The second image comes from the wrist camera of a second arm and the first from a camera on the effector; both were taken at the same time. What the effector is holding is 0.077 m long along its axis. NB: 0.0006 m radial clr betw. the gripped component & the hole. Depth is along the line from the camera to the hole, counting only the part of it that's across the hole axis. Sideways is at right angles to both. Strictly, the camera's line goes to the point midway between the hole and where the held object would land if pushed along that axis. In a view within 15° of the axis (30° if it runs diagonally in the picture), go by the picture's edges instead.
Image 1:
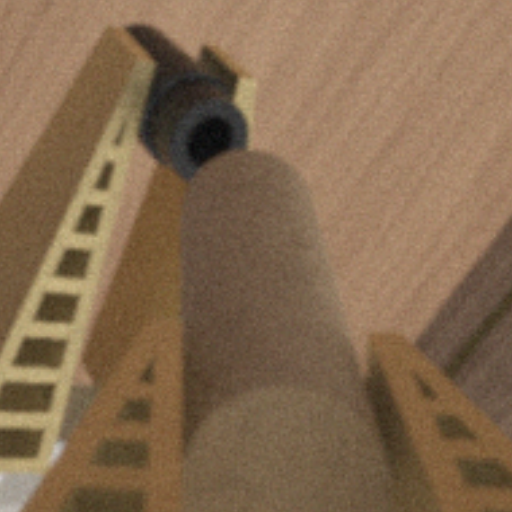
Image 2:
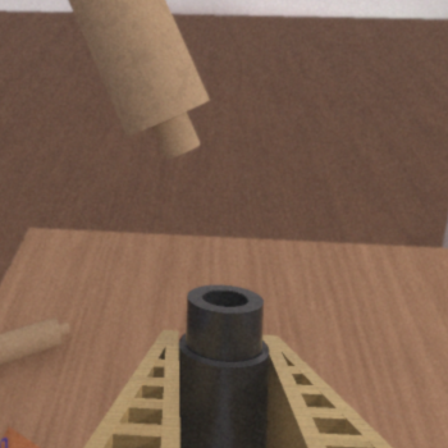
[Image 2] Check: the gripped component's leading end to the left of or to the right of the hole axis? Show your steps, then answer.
Leading end at [183, 151], hole at [225, 298]
Gap along the axis ≈ 31.2 mm
Pushed straight in, it lands at [177, 290]
Its miss has a component of 48.0 px to the left
Scale that way ≈ 4.49 px/mm
Offset = 48.0 / 4.49 = 10.7 mm
So: Left

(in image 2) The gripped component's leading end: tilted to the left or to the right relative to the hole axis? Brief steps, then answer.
Leading end at [183, 151]
30 mm back along its center line: [131, 32]
If it were straight, that would be at [188, 21]
The difference has a component of 56.4 px to the left
At about 4.28 px/mm, that's 56.4 / 4.28 = 13.2 mm
Its tail end leans asin(13.2 / 30) = 26° that way, so its leading end points to the right
So: Right

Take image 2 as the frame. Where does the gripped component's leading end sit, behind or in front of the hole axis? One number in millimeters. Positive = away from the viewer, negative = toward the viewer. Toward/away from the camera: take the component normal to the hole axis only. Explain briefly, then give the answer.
Image 2: leading end at [183, 151], hole at [225, 298]
Image 1: leading end at [245, 196], hole at [210, 142]
Let g be the gap along the axis, d the offset away from image 2's camera, and s the offset to the right in image 2
s ≈ -10.7 mm
In image 2 it looks 30.2 mm out along the axis: 0.94 g + 0.33 d + 0.01 s = 30.2
In image 1 it looks 2.2 mm across the axis (down is positive): -0.89 d - 0.45 s = 2.2
Solving: g = 31.2 mm, d = 2.9 mm
So: +2.9
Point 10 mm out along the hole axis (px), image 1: [234, 165]
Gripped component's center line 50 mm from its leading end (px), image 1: [266, 353]
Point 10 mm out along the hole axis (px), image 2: [226, 251]
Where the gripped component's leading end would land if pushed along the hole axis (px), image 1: [167, 117]

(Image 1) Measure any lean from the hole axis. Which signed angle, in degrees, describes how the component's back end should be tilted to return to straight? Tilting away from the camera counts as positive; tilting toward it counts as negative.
+23°

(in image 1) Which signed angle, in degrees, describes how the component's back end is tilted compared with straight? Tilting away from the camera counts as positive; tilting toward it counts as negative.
-23°
